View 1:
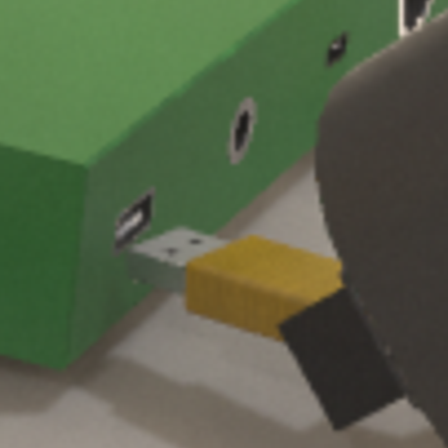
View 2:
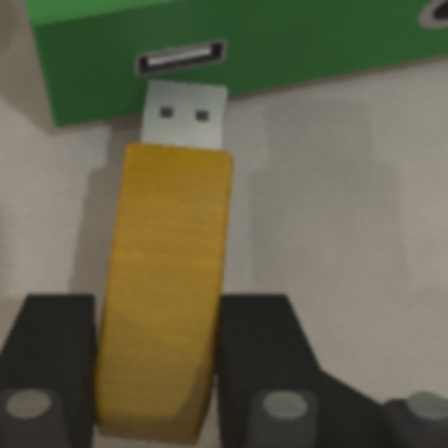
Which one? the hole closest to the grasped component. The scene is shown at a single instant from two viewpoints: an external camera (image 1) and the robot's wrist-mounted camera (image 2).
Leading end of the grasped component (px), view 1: [153, 252]
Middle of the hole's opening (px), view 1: [133, 221]
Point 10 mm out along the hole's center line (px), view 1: [199, 238]
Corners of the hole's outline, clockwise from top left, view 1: [118, 219], [152, 190], [149, 223], [114, 253]
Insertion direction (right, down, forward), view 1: [-0.92, -0.24, 0.31]
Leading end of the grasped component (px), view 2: [187, 90]
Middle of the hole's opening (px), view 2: [180, 58]
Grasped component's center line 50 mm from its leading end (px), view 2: [150, 411]
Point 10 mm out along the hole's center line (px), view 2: [195, 118]
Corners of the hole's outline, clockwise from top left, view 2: [138, 56], [223, 41], [220, 59], [139, 74]
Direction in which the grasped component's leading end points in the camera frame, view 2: [0.11, -0.93, 0.36]
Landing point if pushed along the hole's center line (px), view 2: [182, 71]
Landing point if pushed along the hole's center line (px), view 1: [132, 246]
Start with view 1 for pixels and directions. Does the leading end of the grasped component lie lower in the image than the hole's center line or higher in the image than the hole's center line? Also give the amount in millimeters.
Lower, 4 mm
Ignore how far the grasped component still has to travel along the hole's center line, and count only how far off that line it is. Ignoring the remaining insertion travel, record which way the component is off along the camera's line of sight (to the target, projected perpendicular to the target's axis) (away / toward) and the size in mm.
Away, 2 mm
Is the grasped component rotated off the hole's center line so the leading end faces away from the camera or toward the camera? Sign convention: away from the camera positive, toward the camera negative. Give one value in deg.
19.2
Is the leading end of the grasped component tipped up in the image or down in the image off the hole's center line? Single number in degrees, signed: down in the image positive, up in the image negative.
-2.4
